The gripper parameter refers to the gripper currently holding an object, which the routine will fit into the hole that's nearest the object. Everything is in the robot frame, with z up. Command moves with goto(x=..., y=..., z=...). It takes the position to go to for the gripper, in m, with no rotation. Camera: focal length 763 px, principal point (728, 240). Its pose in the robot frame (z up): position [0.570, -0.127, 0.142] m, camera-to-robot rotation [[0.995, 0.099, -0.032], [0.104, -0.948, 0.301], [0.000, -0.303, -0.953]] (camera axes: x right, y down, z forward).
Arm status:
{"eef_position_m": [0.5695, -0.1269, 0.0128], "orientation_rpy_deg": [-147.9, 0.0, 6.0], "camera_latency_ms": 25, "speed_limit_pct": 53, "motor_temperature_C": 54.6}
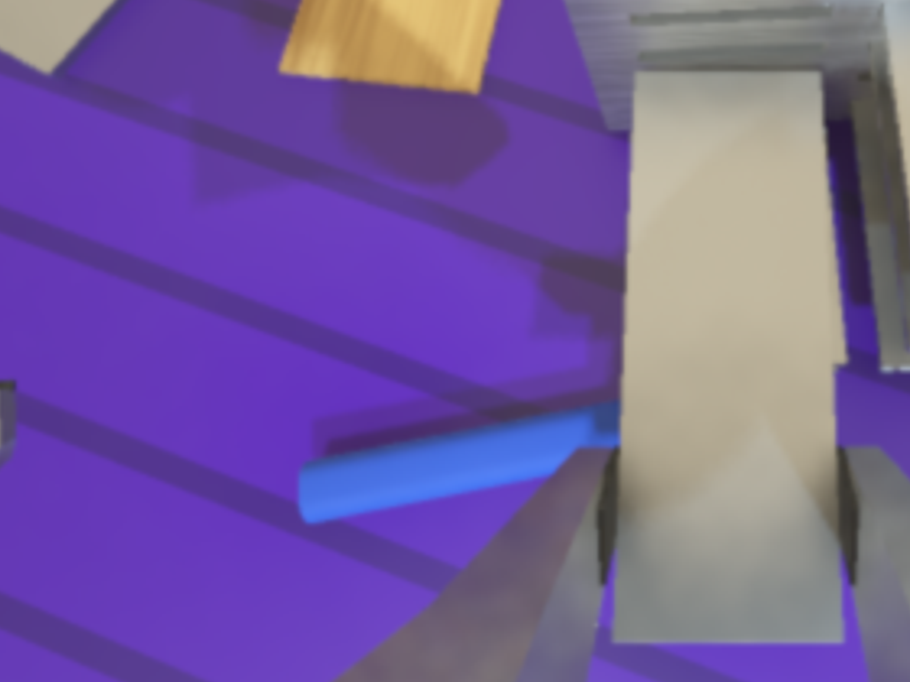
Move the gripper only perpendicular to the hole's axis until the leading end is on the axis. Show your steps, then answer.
Now at [0.5695, -0.1269, 0.0128]
Move by [0.0009, 0.0001, 0.0019]
x: 0.5695 + 0.0009 = 0.5704
y: -0.1269 + 0.0001 = -0.1268
z: 0.0128 + 0.0019 = 0.0147
So: goto(x=0.5704, y=-0.1268, z=0.0147)

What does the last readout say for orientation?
[-147.9, 0.0, 6.0]
